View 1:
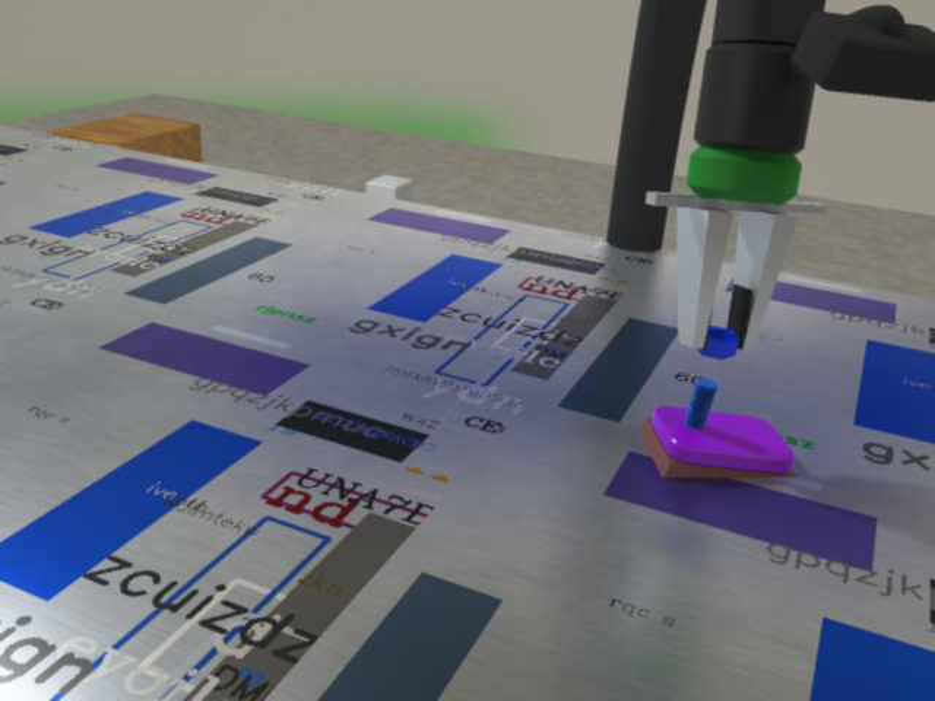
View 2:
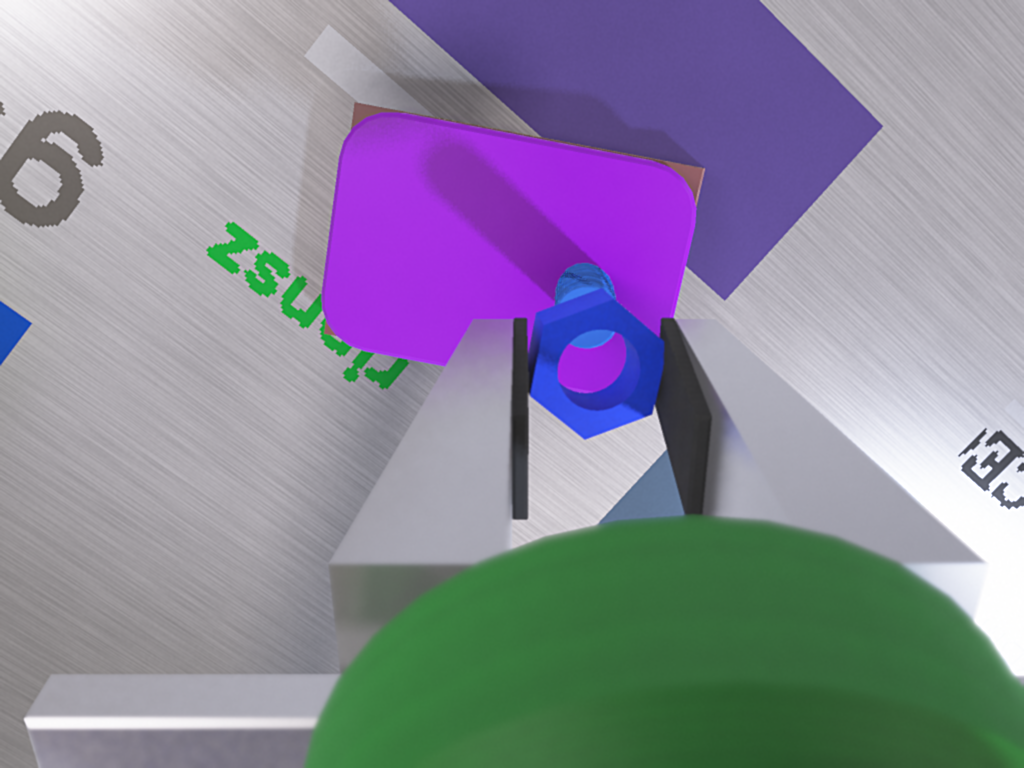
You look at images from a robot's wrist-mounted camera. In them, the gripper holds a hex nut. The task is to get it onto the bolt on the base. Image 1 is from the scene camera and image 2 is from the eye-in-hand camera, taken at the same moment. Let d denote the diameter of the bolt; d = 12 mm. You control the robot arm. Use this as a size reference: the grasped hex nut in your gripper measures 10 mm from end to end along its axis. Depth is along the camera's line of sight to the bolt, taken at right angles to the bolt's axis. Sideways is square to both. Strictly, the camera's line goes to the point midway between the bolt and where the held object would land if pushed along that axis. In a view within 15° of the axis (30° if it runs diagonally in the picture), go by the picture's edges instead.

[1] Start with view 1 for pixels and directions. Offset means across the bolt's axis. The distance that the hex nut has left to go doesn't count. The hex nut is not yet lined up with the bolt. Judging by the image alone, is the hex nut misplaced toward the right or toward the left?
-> Toward the left
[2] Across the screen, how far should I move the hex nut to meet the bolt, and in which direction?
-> 1.4 mm to the right
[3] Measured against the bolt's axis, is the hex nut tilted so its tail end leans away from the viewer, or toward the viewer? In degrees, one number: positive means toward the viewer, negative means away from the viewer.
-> 6
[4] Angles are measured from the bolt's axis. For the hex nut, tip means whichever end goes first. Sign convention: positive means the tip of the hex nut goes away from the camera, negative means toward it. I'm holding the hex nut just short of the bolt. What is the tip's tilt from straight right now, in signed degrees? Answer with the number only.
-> 6
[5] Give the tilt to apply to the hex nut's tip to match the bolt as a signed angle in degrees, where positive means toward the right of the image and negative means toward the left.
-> -7°
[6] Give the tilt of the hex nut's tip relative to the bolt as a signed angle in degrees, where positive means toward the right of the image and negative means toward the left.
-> +7°
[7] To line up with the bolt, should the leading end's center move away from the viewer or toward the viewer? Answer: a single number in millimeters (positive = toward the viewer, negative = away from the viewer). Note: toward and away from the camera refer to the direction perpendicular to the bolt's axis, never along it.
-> 2.1
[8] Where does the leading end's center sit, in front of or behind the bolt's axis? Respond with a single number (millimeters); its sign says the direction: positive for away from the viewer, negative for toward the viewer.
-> 2.1
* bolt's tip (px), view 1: (707, 382)
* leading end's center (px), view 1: (715, 351)
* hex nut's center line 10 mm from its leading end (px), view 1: (718, 334)
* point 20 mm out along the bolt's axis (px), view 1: (718, 350)
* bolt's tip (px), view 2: (586, 317)
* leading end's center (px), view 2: (587, 355)
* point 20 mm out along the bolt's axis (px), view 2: (588, 342)
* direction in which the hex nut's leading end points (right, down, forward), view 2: [-0.11, -0.26, 0.96]
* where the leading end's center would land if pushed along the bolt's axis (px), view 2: (585, 331)
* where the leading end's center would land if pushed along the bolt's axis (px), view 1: (705, 380)
